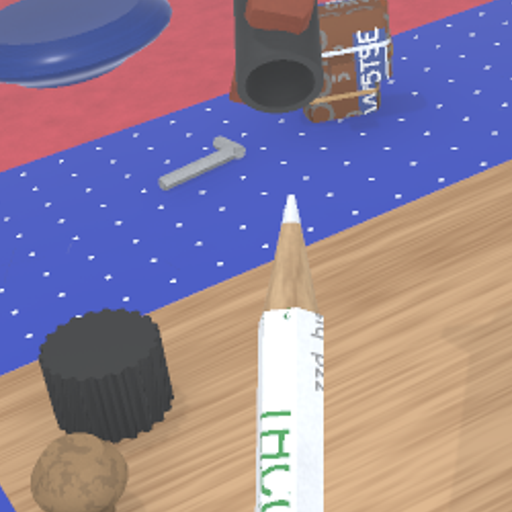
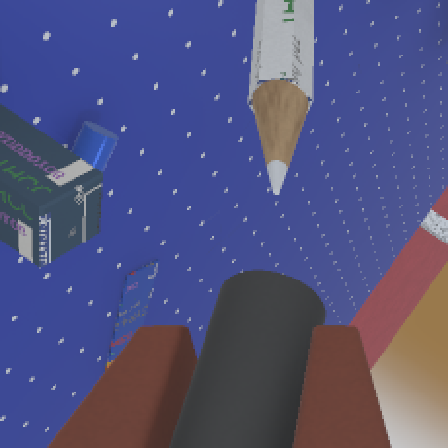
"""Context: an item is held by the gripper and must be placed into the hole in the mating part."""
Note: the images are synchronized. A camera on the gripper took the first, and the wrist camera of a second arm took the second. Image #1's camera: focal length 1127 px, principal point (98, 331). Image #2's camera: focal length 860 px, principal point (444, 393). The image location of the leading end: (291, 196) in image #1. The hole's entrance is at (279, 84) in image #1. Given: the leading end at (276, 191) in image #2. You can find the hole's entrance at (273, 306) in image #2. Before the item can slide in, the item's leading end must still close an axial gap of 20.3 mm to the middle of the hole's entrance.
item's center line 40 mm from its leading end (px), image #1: (289, 439)
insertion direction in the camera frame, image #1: [0.04, -0.86, 0.50]
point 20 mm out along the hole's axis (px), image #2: (301, 202)
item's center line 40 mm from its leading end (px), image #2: (283, 36)
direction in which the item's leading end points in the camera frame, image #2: [0.08, 0.81, -0.58]
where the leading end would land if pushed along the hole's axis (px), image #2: (244, 297)
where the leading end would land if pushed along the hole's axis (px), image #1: (285, 99)

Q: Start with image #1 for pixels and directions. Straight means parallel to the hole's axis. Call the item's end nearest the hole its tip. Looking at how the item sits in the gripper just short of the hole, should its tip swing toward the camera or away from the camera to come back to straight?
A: Its tip should swing 9.8° away from the camera.

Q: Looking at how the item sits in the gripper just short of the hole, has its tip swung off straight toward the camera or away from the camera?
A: Its tip has swung 9.8° toward the camera.

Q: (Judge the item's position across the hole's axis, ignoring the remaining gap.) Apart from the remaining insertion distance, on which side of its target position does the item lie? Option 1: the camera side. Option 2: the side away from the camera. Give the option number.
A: 2
